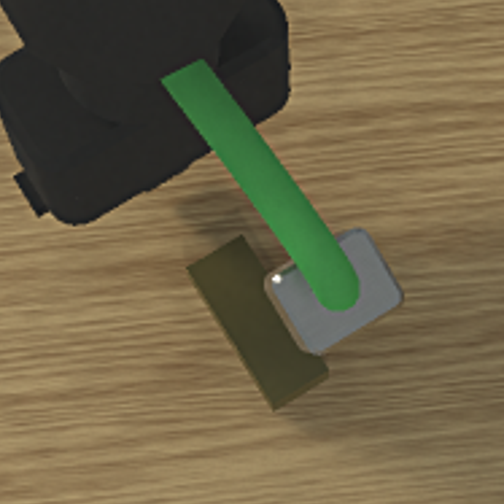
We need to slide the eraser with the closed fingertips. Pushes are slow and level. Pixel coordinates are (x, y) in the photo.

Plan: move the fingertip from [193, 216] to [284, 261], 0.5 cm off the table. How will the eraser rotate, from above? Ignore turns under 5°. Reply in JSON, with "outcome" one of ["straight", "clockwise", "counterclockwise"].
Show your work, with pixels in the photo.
In the photo, it goes mostly right.
The center of mass is at [257, 323].
The push's line passes above the center of mass.
Pushing right, above the center of mass, turns it clockwise.
Answer: {"outcome": "clockwise"}
